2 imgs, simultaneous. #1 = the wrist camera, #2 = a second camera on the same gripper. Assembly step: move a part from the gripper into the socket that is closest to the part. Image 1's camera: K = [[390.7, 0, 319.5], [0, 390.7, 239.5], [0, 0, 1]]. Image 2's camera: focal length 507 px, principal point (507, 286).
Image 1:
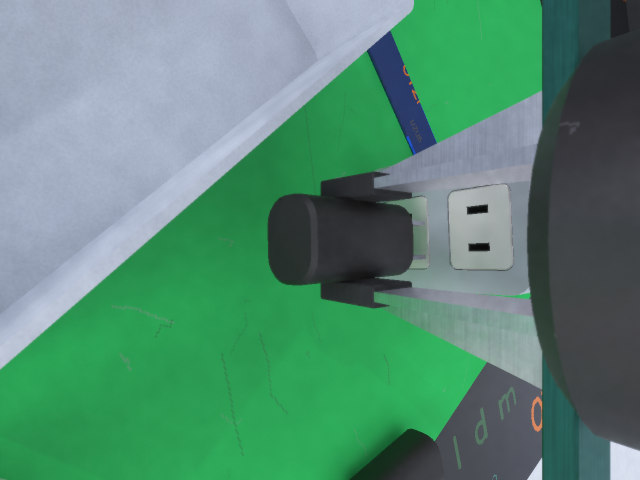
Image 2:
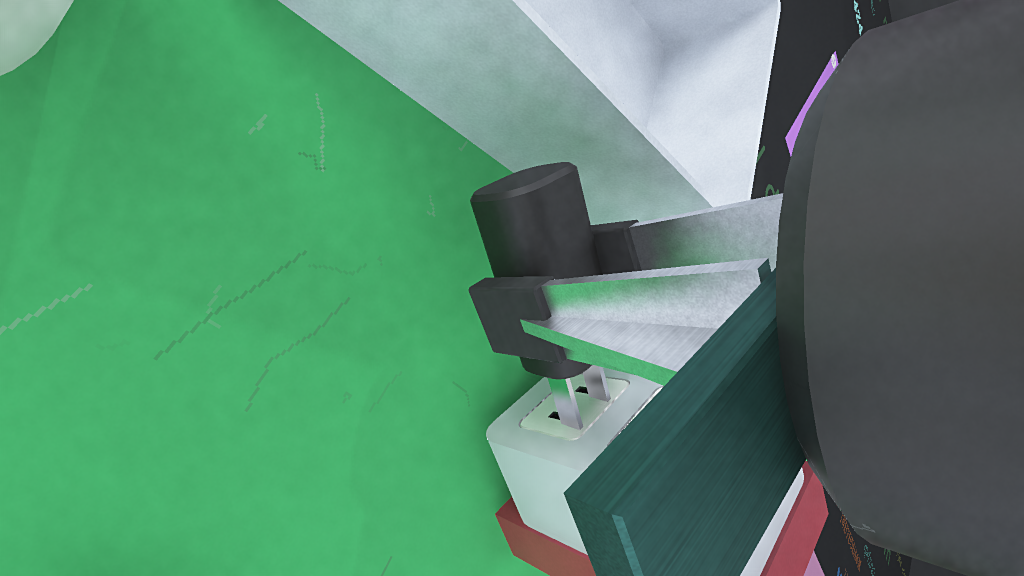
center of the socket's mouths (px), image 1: (404, 233)
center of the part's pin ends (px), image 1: (418, 240)
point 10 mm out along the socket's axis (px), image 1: (387, 233)
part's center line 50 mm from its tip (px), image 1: (327, 239)
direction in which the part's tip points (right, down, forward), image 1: [0.71, 0.00, 0.70]
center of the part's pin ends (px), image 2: (586, 412)
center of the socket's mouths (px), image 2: (574, 403)
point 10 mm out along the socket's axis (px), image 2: (563, 373)
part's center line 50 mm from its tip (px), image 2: (538, 239)
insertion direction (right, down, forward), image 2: [0.34, 0.90, 0.28]
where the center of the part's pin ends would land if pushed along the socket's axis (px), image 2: (587, 413)
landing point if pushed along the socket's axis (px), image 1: (419, 240)

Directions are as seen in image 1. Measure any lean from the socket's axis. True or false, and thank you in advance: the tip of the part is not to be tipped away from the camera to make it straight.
True

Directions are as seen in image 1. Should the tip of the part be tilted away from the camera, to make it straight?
No

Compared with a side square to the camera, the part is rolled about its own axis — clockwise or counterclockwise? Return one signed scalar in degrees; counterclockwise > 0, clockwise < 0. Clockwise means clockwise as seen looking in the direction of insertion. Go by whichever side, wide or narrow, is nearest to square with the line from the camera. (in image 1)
2

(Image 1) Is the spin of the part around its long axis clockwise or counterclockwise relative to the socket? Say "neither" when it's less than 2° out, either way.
neither

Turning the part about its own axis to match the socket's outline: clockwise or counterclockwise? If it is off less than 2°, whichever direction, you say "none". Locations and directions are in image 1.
none

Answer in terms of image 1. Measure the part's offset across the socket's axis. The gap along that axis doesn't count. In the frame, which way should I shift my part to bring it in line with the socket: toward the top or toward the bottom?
top

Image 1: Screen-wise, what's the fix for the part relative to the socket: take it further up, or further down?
Take it further up on the screen.

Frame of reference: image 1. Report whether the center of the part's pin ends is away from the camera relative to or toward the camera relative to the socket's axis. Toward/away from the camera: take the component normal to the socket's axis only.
toward
